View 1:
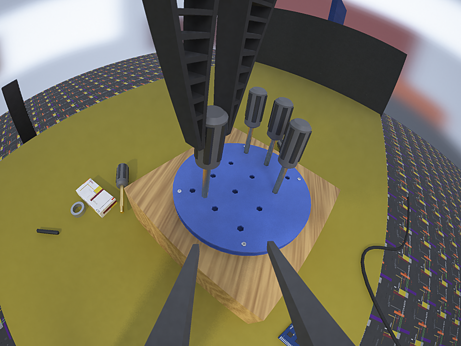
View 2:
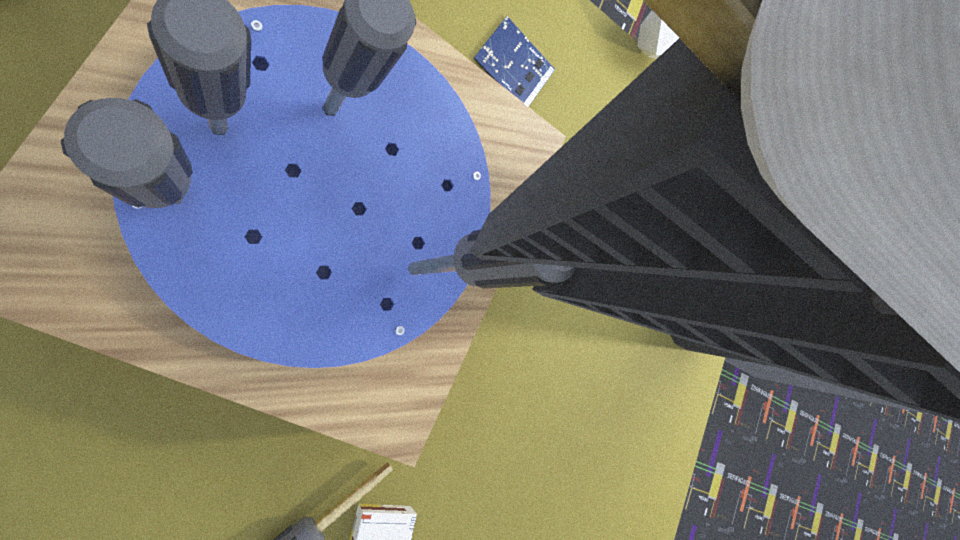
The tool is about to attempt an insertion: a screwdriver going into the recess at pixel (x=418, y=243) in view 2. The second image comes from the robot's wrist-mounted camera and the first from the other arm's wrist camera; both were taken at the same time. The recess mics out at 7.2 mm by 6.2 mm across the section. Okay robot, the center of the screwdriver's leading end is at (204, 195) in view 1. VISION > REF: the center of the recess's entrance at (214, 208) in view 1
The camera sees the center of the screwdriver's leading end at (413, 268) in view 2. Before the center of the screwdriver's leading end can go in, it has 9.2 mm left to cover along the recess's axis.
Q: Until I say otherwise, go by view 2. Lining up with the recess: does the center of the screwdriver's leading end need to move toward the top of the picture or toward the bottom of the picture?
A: Up

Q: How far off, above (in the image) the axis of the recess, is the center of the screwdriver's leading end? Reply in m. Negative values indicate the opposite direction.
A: -0.012

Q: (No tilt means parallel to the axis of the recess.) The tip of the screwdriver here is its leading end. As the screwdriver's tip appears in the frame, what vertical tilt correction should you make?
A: Tip tilted up

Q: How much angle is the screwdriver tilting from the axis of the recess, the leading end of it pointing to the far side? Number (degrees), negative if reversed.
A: -7.2

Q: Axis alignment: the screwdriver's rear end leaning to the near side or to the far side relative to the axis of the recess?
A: Far side

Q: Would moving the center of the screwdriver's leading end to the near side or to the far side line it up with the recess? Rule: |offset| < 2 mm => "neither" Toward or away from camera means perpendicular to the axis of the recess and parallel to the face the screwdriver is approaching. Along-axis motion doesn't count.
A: Far side
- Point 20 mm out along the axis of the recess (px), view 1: (216, 196)
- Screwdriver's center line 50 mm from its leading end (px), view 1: (207, 163)
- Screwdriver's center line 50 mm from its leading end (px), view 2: (470, 260)
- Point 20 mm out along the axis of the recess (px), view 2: (432, 240)
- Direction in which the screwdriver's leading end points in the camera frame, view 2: [-0.54, 0.08, 0.84]
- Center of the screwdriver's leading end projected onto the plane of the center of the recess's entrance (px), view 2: (407, 268)
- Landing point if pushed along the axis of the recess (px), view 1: (204, 201)

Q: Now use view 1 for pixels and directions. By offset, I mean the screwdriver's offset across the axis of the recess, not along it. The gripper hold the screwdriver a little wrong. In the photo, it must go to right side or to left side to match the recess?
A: Right side

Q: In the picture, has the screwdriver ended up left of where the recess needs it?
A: Yes
